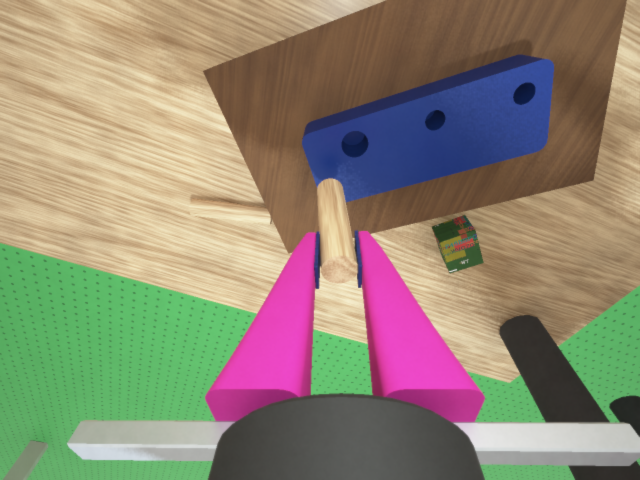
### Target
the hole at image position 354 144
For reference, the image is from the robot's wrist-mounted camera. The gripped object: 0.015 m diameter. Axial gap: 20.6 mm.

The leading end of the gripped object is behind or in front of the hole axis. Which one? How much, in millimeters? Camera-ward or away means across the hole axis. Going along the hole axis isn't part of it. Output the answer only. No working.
behind, 18 mm

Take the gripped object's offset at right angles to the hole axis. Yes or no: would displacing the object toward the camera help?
Yes

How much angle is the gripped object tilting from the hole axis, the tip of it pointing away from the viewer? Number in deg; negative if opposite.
-1.8

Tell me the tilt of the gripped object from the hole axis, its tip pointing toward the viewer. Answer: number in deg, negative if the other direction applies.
+1.8

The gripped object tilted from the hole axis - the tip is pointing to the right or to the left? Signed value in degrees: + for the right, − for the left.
-3.3

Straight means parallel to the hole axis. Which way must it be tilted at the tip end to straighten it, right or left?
right
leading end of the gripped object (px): x=330, y=190
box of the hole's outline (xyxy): [341, 130, 368, 157]
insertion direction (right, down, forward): [0.03, -0.57, 0.82]
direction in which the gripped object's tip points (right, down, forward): [-0.03, -0.59, 0.81]
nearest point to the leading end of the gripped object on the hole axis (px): x=357, y=157
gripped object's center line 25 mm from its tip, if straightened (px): x=329, y=212
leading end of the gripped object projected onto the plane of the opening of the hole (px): x=330, y=175
